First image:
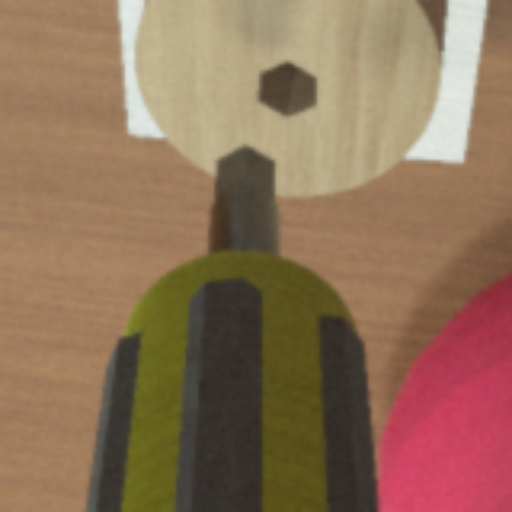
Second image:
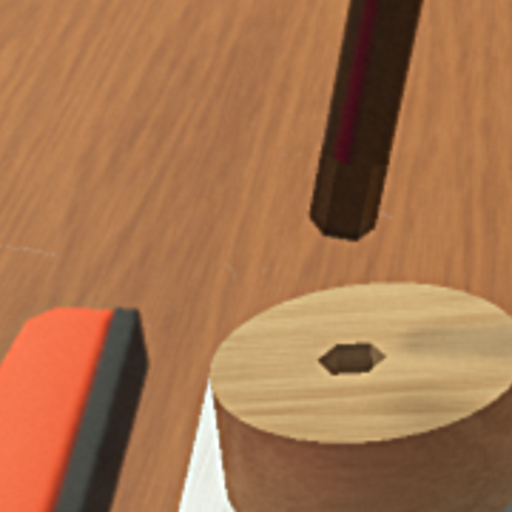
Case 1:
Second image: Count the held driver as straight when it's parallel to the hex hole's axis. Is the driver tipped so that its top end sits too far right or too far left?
right

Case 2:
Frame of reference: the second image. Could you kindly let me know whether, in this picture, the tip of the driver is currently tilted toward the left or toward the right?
The tip is tilted toward the left.

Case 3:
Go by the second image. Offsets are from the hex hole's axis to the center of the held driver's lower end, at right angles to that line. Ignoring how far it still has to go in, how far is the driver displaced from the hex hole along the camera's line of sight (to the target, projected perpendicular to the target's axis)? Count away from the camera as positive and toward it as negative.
+3 mm

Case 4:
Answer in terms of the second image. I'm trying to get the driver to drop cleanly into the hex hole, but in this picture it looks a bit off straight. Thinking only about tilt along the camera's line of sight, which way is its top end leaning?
Toward the camera
